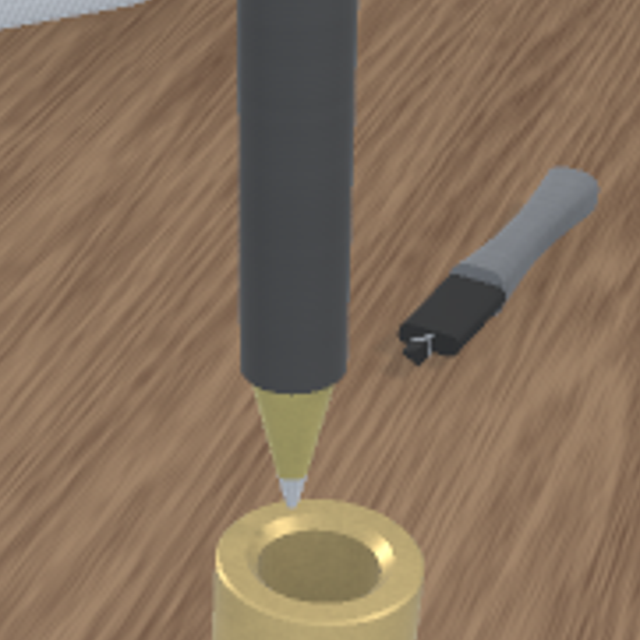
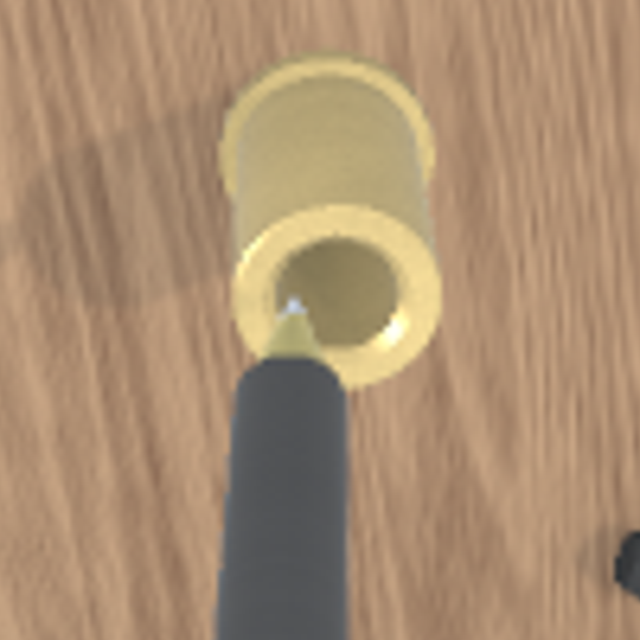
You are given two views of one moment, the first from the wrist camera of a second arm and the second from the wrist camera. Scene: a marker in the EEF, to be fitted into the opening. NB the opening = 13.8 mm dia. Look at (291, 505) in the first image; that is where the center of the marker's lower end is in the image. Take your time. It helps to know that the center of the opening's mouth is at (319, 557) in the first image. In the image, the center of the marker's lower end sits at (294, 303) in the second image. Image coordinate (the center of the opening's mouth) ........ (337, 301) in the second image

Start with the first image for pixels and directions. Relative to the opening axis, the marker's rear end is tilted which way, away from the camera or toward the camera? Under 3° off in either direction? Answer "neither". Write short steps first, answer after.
If it were straight, the marker would be seen about 54° from end-on
It's seen about 53° from end-on
Its rear end leans 54 - 53 = 1° toward the camera, so its leading end points away from the camera
Answer: neither
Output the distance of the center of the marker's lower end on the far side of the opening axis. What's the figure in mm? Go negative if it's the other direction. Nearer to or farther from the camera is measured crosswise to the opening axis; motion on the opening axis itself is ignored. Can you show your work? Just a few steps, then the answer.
The first image: leading end at (291, 505), opening at (319, 557)
The second image: leading end at (294, 303), opening at (337, 301)
Let g be the gap along the axis, d the offset away from the first image's camera, and s the offset to the right in the first image
s ≈ -3.5 mm
In the first image it looks 5.6 mm out along the axis: 0.79 g + 0.61 d + 0.01 s = 5.6
In the second image it looks -0.1 mm out along the axis: 0.49 g - 0.82 d - 0.3 s = -0.1
Solving: g = 4.1 mm, d = 3.9 mm
Answer: 3.9
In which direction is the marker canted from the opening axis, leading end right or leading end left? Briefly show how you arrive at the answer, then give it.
Leading end at (291, 505)
50 mm back along its center line: (296, 94)
If it were straight, that would be at (321, 91)
The difference has a component of 24.9 px left
At about 10.41 px/mm, that's 24.9 / 10.41 = 2.4 mm
Its rear end leans asin(2.4 / 50) = 3° that way, so its leading end points right
Answer: right
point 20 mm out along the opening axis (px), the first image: (332, 407)
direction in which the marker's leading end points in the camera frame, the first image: [0.07, 0.77, 0.63]
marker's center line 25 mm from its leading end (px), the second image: (289, 438)
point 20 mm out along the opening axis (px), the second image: (344, 398)
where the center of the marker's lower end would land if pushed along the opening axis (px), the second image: (293, 285)
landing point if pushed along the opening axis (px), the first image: (289, 534)
